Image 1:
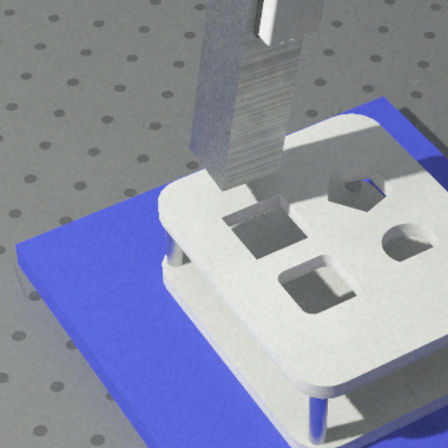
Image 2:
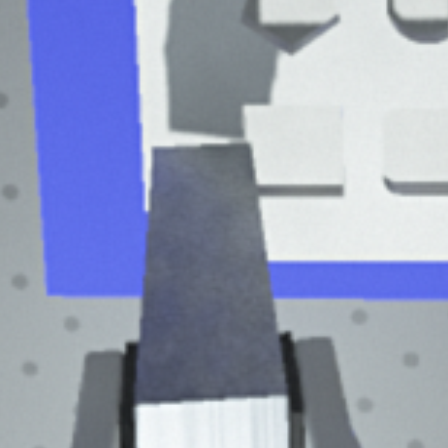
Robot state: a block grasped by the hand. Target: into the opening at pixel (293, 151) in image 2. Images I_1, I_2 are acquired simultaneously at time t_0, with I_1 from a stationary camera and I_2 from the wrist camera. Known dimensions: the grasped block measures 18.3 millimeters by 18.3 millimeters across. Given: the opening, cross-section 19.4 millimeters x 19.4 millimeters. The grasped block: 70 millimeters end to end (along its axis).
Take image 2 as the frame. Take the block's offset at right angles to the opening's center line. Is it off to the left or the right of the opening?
left
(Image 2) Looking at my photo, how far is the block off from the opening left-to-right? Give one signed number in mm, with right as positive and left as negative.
-16.3 mm
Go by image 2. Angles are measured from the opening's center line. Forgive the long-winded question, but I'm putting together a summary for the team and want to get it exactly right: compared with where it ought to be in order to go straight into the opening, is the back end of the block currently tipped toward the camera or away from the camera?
Toward
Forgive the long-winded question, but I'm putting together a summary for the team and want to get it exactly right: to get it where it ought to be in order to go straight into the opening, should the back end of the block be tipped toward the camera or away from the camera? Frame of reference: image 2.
Away
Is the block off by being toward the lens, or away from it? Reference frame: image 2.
Away from the lens, 3.3 mm.
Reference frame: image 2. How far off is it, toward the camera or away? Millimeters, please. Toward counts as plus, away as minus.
-3.3 mm
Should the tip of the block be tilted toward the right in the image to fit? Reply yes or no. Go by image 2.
yes
